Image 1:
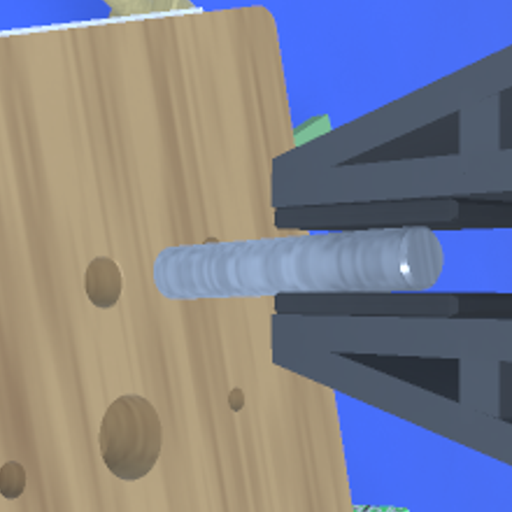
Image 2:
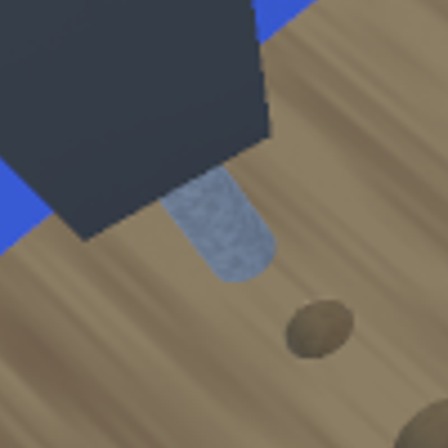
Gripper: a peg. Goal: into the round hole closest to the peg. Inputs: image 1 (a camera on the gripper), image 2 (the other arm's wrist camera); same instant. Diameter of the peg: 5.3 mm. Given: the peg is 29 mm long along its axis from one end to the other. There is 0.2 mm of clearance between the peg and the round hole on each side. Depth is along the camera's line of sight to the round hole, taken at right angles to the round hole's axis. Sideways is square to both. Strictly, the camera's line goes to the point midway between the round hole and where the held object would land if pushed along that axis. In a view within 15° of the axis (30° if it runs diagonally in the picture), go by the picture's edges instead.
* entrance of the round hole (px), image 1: [104, 282]
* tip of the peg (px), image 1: [170, 273]
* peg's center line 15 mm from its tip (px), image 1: [287, 266]
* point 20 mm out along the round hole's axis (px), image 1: [252, 273]
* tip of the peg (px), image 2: [245, 255]
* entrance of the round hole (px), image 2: [318, 327]
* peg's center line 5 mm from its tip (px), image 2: [218, 220]
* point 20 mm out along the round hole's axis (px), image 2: [230, 180]
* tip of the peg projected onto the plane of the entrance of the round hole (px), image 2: [295, 336]
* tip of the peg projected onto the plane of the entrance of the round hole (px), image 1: [91, 277]
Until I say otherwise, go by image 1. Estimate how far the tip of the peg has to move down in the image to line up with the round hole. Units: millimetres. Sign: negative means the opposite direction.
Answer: 0.5
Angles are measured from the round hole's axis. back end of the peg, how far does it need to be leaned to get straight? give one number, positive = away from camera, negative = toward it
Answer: +3°
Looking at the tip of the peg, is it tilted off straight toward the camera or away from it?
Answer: Away
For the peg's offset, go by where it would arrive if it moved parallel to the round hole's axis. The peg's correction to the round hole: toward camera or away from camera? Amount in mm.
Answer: Away from camera, 1.9 mm.
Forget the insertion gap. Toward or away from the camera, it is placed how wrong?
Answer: Too much toward the camera
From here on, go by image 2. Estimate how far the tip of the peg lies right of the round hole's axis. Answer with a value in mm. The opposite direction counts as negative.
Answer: -1.9
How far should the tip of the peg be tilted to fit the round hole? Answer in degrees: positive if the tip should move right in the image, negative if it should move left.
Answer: -3°
